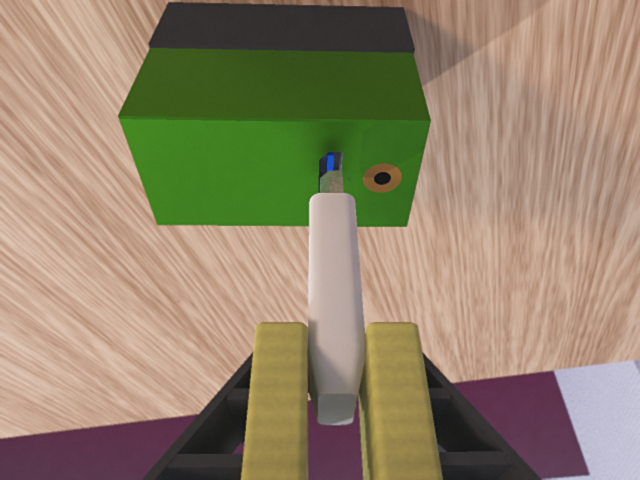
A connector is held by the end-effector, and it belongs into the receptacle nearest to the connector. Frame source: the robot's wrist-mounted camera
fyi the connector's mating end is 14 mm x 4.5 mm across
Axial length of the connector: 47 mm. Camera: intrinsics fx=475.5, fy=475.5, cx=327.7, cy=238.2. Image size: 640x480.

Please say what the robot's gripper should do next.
It's lined up and straight, so push it straight in.
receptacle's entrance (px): (329, 177)
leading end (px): (330, 194)
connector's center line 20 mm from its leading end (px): (332, 268)
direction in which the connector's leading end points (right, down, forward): [-0.02, -0.75, 0.66]
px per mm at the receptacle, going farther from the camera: 3.4
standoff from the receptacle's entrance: 5 mm
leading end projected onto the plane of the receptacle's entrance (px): (329, 177)
